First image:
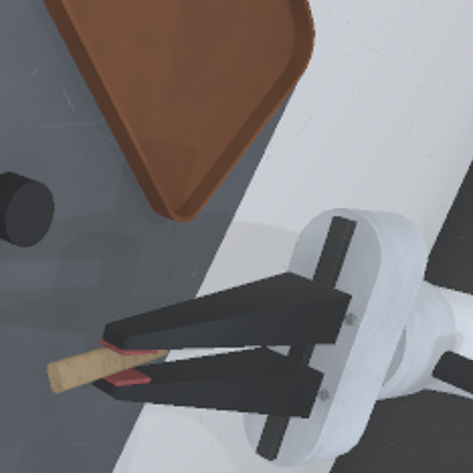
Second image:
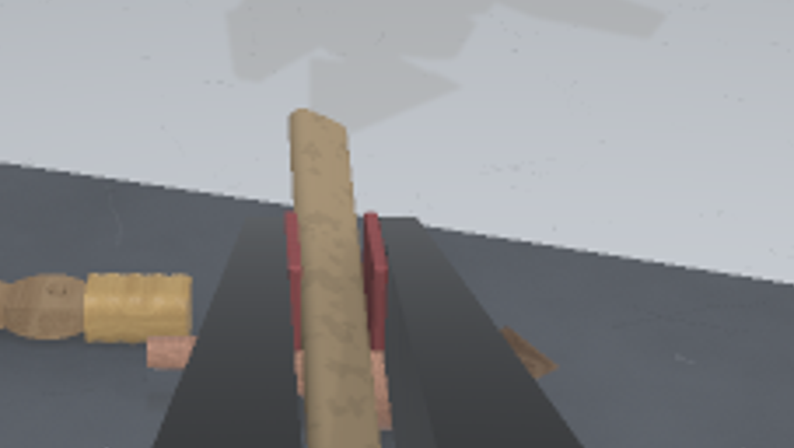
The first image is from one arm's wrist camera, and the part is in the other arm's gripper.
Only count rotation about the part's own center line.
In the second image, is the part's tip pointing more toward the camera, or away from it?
Away
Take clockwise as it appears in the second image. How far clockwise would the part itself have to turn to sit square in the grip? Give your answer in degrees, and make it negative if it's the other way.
-28
